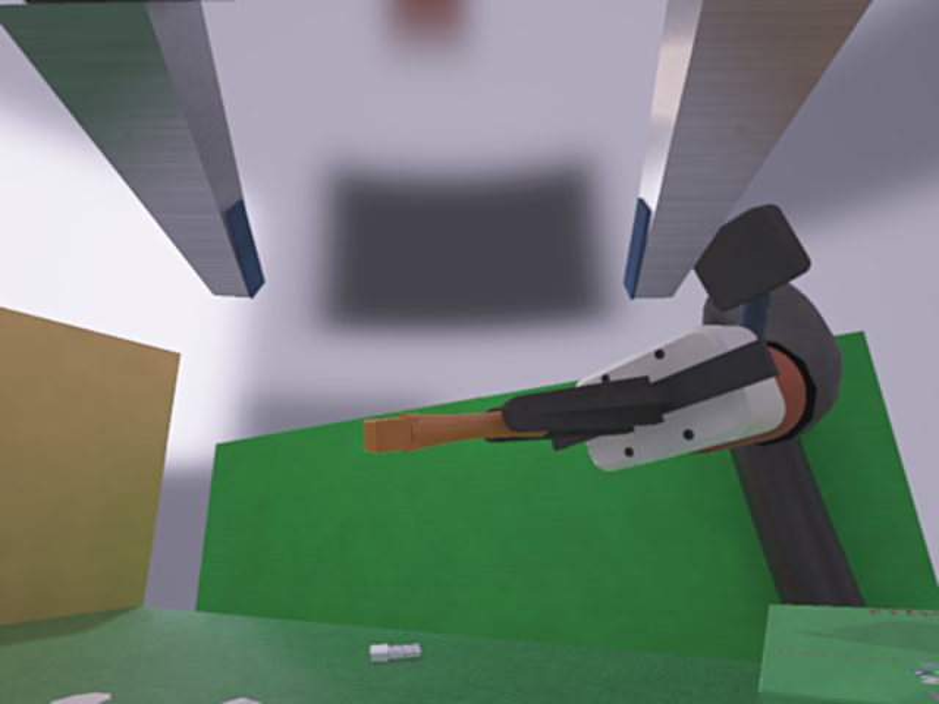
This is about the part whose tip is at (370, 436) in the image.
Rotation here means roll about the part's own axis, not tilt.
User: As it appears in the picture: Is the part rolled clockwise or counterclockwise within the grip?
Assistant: Clockwise
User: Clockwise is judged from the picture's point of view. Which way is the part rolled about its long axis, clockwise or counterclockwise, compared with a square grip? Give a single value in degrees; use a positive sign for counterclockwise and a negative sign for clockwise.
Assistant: -16
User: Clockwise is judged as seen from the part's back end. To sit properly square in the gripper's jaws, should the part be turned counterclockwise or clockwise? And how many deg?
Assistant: Clockwise, 16 deg
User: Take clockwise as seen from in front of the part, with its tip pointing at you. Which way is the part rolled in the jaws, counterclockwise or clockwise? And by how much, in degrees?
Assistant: Clockwise, 16 deg
